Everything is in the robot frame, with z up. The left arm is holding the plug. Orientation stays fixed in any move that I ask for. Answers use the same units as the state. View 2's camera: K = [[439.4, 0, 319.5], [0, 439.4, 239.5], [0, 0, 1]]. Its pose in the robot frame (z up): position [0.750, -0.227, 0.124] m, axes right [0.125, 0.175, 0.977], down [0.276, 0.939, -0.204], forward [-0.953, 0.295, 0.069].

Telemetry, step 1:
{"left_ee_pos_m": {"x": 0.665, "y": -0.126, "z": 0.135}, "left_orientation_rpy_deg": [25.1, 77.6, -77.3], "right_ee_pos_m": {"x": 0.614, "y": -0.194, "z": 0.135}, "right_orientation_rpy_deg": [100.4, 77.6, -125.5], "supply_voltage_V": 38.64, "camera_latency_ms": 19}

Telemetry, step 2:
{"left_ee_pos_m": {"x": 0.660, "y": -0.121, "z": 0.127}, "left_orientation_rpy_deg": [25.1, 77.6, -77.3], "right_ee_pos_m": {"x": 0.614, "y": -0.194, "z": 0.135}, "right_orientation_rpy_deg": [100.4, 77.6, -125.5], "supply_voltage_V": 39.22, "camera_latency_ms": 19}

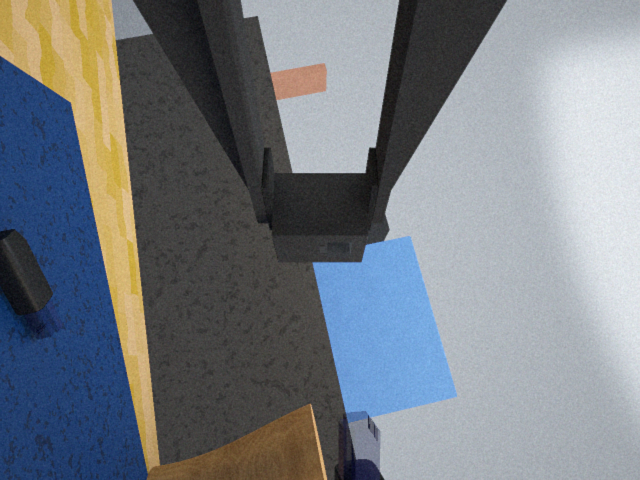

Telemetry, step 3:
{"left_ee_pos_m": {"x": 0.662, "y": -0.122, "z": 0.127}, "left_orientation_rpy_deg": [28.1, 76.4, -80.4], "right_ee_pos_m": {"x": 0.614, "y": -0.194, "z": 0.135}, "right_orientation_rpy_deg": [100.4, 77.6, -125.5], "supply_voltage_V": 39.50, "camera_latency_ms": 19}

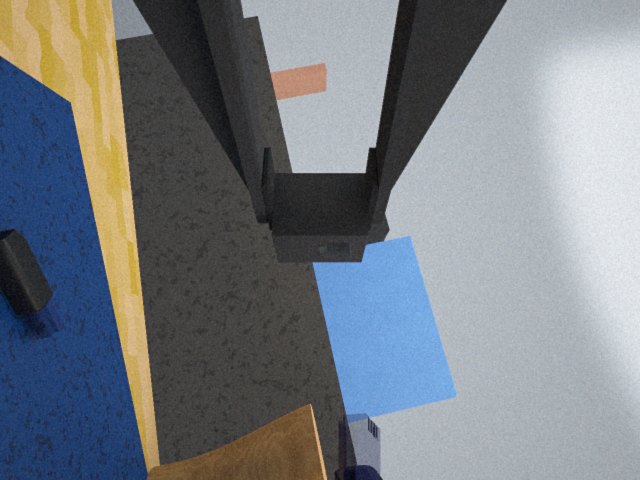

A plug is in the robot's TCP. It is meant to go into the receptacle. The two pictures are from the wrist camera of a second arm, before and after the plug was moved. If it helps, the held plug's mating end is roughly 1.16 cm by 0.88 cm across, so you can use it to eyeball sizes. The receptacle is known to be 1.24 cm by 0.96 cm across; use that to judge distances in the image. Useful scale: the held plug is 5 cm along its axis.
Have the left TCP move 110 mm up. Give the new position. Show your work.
Now at {"x": 0.662, "y": -0.122, "z": 0.127}
Move by {"x": 0.000, "y": 0.000, "z": 0.110}
x: 0.662 + 0.000 = 0.662
y: -0.122 + 0.000 = -0.122
z: 0.127 + 0.110 = 0.237
=> {"x": 0.662, "y": -0.122, "z": 0.237}
